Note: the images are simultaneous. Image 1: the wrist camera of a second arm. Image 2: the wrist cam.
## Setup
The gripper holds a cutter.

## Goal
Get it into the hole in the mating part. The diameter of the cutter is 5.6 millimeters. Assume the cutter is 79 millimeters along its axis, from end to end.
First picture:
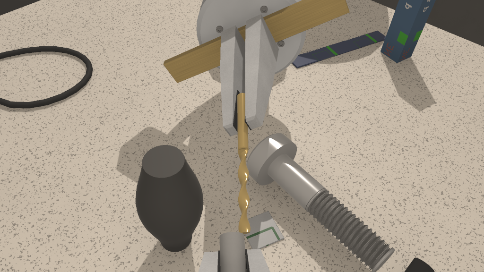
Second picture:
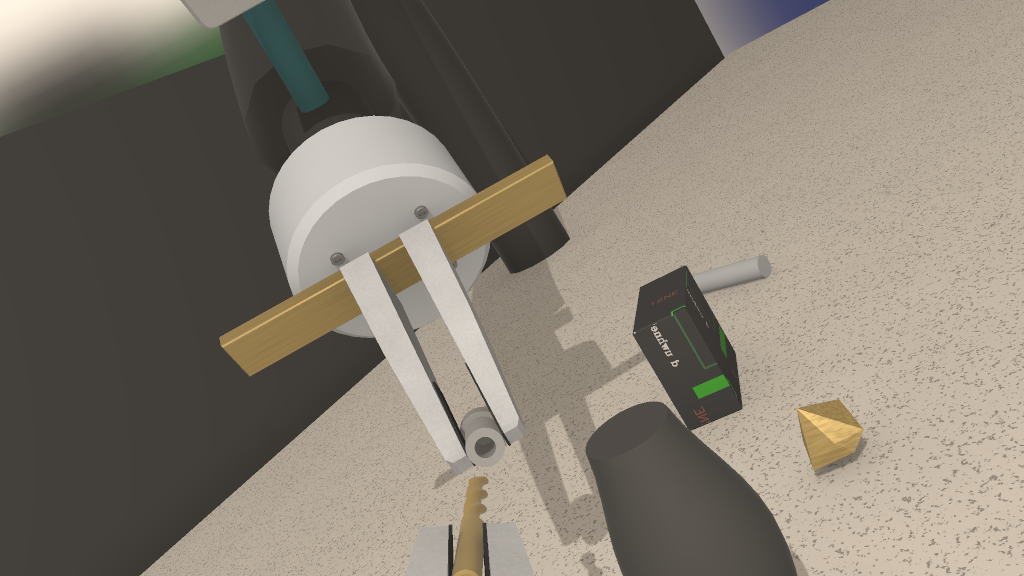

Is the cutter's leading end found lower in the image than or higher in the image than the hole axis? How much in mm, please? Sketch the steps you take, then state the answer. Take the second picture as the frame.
Leading end at [478, 481], hole at [485, 447]
Gap along the axis ≈ 3.2 mm
Pushed straight in, it lands at [478, 478]
Its miss has a component of 31.2 px toward the bottom of the picture
Scale that way ≈ 3.63 px/mm
Offset = 31.2 / 3.63 = 8.6 mm
=> 8.6 mm lower
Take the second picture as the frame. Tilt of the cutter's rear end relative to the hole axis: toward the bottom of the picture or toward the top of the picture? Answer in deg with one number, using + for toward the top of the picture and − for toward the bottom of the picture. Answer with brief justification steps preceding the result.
Leading end at [478, 481]
50 mm back along its center line: [471, 536]
If it were straight, that would be at [483, 535]
The difference has a component of 1.7 px toward the bottom of the picture
At about 4.72 px/mm, that's 1.7 / 4.72 = 0.4 mm
Its rear end leans asin(0.4 / 50) = 0° that way
=> 0
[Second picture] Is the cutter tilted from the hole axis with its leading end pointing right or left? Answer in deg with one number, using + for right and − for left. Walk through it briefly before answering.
Leading end at [478, 481]
50 mm back along its center line: [471, 536]
If it were straight, that would be at [483, 535]
The difference has a component of 12.2 px left
At about 4.72 px/mm, that's 12.2 / 4.72 = 2.6 mm
Its rear end leans asin(2.6 / 50) = 3° that way, so its leading end points right
=> 3
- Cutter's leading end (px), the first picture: [244, 233]
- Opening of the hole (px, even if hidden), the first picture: [231, 236]
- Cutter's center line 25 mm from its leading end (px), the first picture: [243, 183]
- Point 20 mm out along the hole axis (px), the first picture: [229, 194]
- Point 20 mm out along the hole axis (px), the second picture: [487, 462]
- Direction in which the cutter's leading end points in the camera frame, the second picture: [-0.01, 0.00, 1.00]
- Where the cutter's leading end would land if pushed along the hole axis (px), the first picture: [245, 240]
